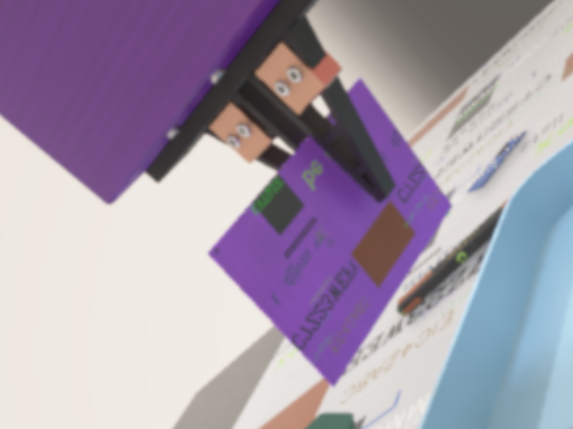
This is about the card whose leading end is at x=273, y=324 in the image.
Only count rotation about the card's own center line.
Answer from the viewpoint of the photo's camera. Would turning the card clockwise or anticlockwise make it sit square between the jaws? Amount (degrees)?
13.0° anticlockwise

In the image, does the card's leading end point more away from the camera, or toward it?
Toward
